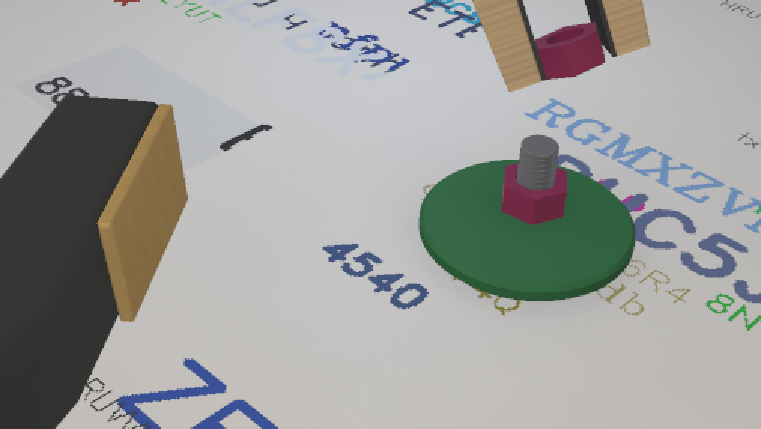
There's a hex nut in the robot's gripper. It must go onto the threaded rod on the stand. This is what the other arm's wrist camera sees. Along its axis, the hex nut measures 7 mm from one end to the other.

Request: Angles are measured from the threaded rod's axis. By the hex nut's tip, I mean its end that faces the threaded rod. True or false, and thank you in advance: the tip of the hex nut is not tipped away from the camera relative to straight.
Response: True
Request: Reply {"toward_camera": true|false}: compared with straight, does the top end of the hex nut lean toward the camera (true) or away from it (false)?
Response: {"toward_camera": false}
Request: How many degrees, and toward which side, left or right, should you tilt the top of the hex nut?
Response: 24 degrees, right
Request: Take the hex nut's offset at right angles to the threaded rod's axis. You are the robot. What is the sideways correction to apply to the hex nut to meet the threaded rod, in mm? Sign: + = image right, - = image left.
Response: -4.6 mm
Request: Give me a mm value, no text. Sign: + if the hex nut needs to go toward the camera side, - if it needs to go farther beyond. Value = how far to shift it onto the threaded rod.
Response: 13.4
